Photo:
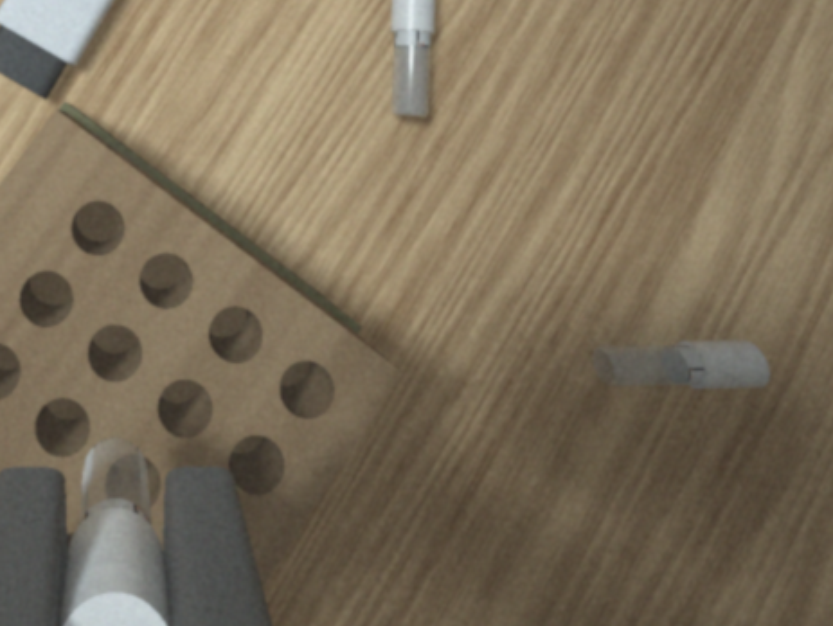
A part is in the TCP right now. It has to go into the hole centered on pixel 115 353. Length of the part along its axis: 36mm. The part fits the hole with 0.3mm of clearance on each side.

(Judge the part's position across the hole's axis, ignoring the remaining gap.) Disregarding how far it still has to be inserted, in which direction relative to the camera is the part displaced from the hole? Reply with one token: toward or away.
away
